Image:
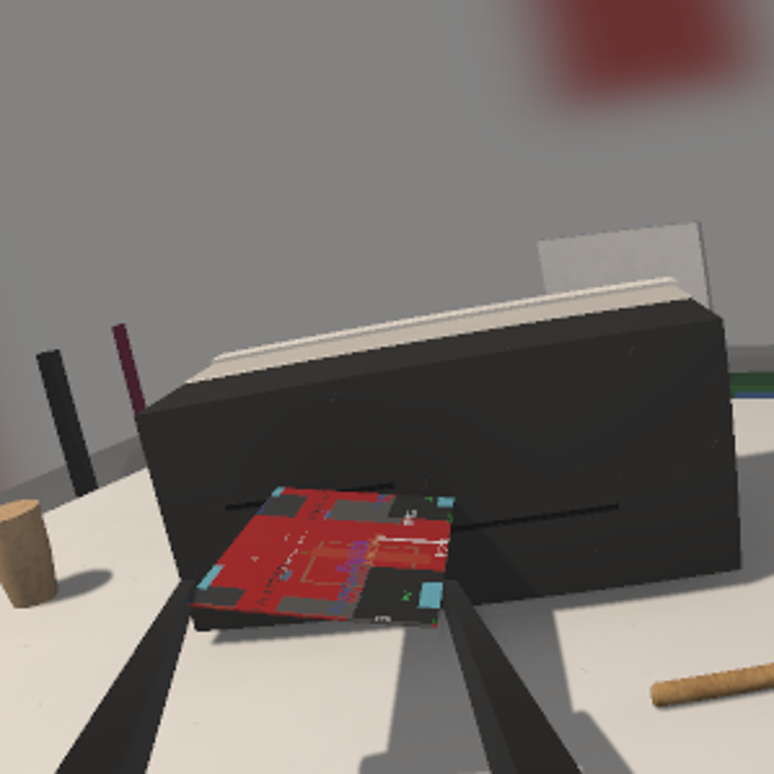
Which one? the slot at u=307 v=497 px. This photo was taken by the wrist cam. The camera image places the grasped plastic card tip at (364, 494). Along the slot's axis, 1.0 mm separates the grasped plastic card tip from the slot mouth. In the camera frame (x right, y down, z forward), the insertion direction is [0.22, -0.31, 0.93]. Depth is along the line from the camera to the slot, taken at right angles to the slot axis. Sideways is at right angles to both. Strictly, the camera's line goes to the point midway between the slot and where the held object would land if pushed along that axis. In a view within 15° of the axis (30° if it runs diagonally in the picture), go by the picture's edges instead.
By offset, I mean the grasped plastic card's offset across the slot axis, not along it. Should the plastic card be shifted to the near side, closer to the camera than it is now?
No
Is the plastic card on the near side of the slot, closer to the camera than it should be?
Yes
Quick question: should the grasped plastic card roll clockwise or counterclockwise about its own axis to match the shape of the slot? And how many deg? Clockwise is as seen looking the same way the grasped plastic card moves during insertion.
Counterclockwise, 12°
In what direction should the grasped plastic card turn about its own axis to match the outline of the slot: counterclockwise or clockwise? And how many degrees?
Counterclockwise, 12°
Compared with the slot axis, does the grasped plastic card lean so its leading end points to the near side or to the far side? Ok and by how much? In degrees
Far side, 3°
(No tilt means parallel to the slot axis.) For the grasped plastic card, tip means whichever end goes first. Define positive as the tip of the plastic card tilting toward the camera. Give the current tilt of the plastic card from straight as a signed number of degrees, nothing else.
-3
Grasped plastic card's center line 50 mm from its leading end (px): (336, 554)
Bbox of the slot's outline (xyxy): [225, 482, 394, 511]
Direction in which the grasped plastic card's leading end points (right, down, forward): [0.19, -0.26, 0.95]
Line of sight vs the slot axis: 25°
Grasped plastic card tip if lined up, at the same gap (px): (306, 498)
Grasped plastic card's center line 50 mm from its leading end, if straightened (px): (330, 563)
